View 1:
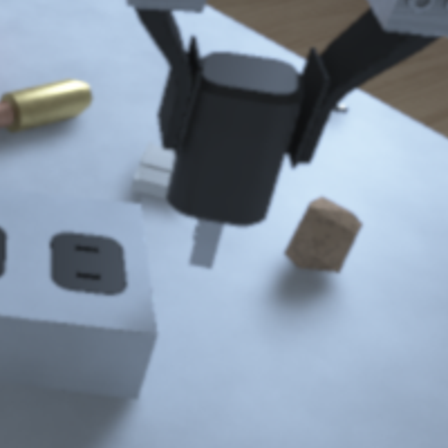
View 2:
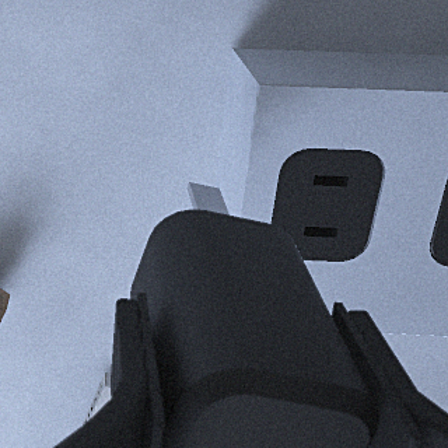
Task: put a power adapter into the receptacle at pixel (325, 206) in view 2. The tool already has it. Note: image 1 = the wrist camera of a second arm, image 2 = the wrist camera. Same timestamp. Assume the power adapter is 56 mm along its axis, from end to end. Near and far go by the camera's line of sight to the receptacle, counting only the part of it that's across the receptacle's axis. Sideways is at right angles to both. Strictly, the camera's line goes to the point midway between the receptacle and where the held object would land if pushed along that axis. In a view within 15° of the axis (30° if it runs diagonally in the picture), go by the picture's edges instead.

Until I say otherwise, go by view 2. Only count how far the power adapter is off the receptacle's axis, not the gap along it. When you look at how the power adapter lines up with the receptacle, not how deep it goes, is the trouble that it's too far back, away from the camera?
No
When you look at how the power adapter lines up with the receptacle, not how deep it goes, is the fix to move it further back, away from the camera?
Yes
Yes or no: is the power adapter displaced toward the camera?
Yes
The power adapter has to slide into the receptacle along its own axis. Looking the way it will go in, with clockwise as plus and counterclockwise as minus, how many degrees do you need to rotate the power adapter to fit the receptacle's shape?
-12°
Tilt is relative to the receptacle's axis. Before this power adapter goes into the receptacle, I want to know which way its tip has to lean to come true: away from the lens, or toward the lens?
Away from the lens
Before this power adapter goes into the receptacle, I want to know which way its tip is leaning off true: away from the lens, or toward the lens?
Toward the lens
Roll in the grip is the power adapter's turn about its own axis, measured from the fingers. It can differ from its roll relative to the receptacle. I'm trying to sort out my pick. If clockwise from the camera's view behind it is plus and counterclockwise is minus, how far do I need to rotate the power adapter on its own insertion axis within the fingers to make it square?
-12°
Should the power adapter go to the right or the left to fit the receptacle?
It should go to the right.
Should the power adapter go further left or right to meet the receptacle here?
right
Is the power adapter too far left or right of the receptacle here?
left
